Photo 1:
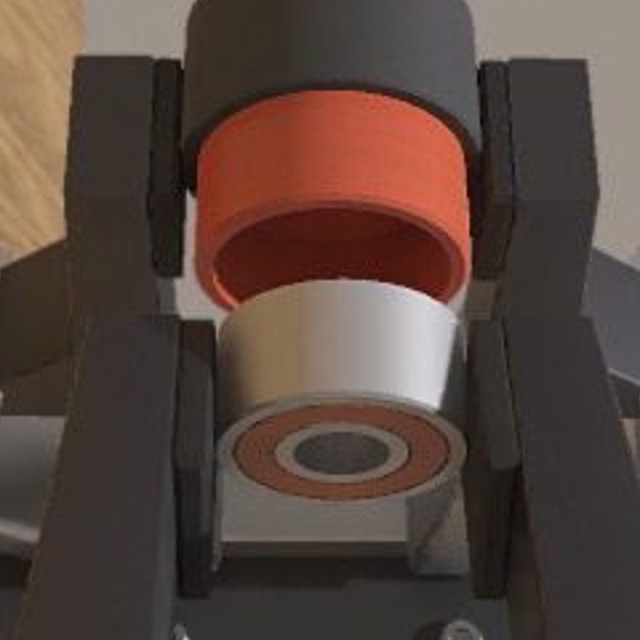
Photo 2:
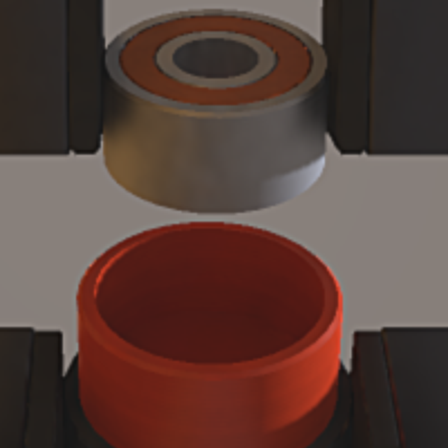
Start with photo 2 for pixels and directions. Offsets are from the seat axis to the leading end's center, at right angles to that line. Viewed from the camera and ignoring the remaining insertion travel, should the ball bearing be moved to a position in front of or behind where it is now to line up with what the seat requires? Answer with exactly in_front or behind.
in_front

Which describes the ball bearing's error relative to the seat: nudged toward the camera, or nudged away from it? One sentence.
It's nudged away from the camera.
